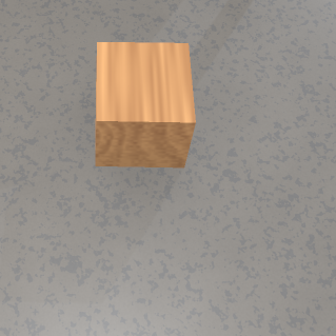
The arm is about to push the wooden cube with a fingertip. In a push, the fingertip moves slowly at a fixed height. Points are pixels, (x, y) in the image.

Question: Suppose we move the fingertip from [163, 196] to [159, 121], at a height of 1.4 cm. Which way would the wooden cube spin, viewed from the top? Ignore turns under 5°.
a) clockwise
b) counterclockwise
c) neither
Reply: b
